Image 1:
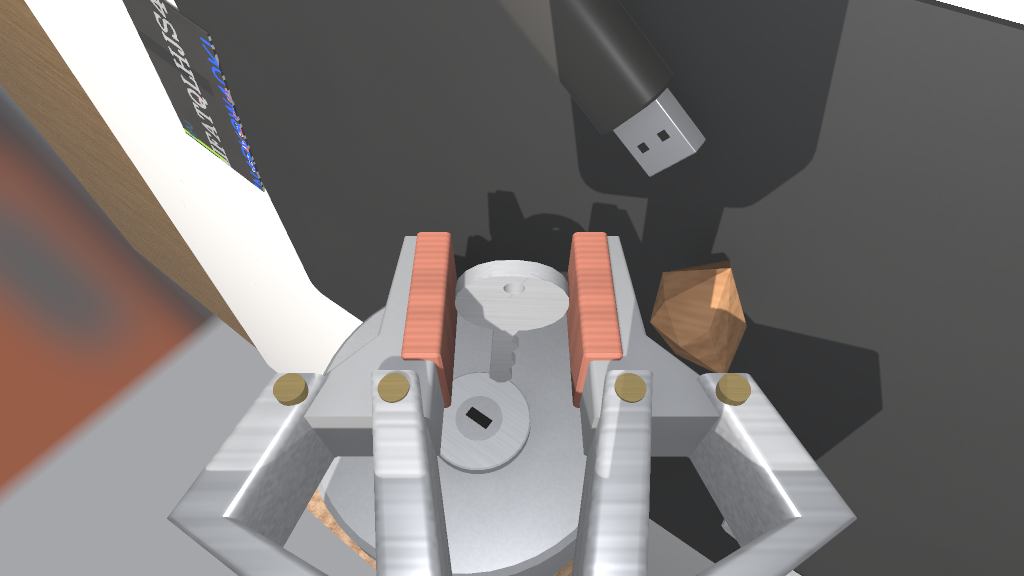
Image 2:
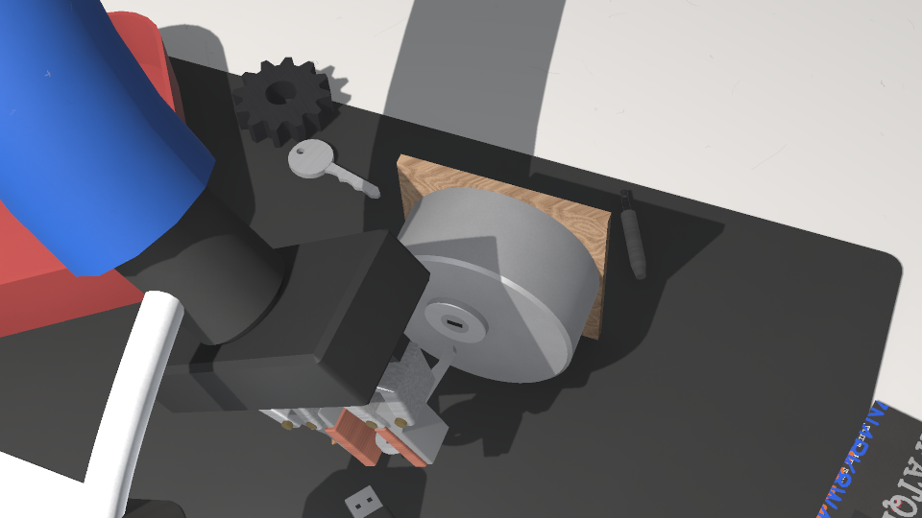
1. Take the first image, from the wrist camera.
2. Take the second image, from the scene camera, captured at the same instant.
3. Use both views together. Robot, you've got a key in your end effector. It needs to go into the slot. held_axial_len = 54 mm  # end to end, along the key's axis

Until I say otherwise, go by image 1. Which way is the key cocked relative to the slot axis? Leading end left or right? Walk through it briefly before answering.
Leading end at (501, 378)
50 mm back along its center line: (514, 278)
If it were straight, that would be at (497, 256)
The difference has a component of 15.3 px right
At about 5.35 px/mm, that's 15.3 / 5.35 = 2.9 mm
Its rear end leans asin(2.9 / 50) = 3° that way, so its leading end points left
Final answer: Left
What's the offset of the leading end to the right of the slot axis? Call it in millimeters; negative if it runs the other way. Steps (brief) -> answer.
Leading end at (501, 378), slot at (478, 417)
Gap along the axis ≈ 4.7 mm
Pushed straight in, it lands at (501, 386)
Its miss has a component of 24.7 px right
Scale that way ≈ 3.8 px/mm
Offset = 24.7 / 3.8 = 6.5 mm
Final answer: 6.5
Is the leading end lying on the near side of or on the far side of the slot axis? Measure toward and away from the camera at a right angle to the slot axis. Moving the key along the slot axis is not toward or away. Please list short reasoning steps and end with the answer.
Image 1: leading end at (501, 378), slot at (478, 417)
Image 2: leading end at (453, 347), slot at (454, 323)
Let g be the gap along the axis, d the offset away from image 1's camera, and s the offset to the right in image 1
s ≈ 6.5 mm
In image 1 it looks 9.2 mm out along the axis: 0.4 g + 0.92 d - 0.05 s = 9.2
In image 2 it looks 8.9 mm out along the axis: 0.88 g + 0.26 d + 0.39 s = 8.9
Solving: g = 4.8 mm, d = 8.3 mm
Final answer: Far side
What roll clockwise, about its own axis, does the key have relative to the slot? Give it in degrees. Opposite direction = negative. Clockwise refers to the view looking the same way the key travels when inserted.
-36
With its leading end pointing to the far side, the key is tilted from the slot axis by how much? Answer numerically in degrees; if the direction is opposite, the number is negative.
6
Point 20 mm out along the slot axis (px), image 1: (474, 382)
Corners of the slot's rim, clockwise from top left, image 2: (446, 319), (462, 324), (462, 328), (447, 323)
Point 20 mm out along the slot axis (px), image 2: (435, 364)
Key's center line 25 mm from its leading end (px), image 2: (423, 394)
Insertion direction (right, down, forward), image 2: [0.37, -0.77, 0.51]
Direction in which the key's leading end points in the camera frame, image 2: [0.47, -0.71, 0.52]
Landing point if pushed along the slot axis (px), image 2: (457, 337)
